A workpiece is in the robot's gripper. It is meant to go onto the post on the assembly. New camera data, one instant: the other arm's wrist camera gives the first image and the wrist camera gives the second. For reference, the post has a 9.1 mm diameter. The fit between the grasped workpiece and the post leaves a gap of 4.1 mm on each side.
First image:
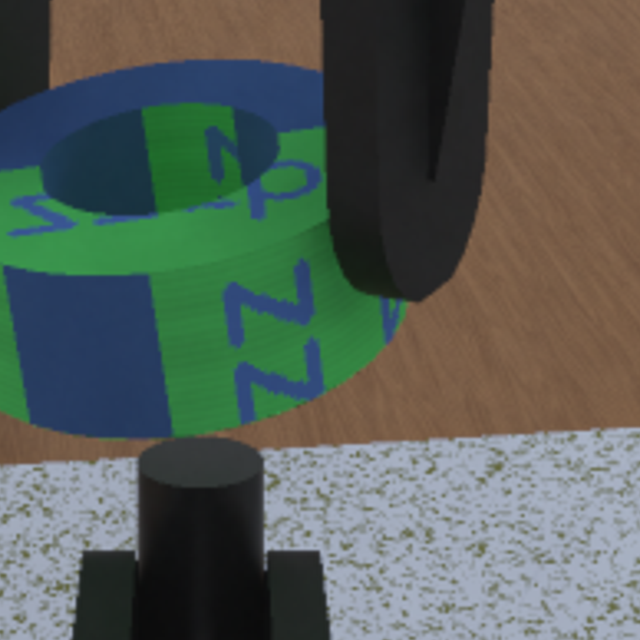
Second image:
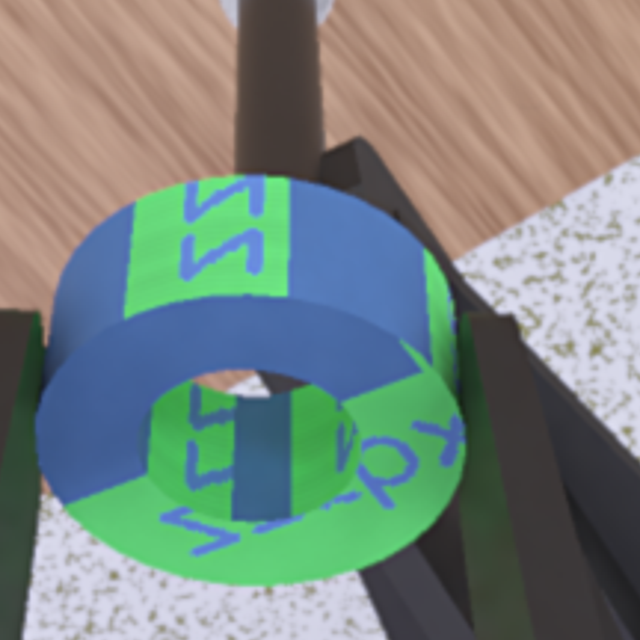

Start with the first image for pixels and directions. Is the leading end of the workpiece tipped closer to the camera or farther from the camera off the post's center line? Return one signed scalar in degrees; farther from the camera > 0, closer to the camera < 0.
11
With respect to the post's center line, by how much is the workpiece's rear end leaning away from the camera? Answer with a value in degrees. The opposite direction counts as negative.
-11
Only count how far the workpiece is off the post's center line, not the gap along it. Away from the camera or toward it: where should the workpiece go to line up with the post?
Toward it
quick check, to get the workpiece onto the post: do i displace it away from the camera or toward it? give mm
toward the camera, 3.2 mm
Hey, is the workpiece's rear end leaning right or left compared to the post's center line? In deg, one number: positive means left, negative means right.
7
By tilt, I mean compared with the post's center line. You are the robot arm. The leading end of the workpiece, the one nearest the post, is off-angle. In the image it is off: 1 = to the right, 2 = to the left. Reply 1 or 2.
1
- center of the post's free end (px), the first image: (200, 461)
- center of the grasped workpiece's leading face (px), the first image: (181, 310)
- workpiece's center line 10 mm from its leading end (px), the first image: (163, 185)
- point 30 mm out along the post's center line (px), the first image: (198, 47)
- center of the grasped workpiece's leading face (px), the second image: (252, 323)
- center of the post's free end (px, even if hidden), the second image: (283, 275)
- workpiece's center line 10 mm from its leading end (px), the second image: (249, 423)
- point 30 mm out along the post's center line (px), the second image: (288, 515)
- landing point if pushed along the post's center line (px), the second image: (253, 253)
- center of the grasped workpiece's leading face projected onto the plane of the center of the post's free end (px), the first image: (182, 443)
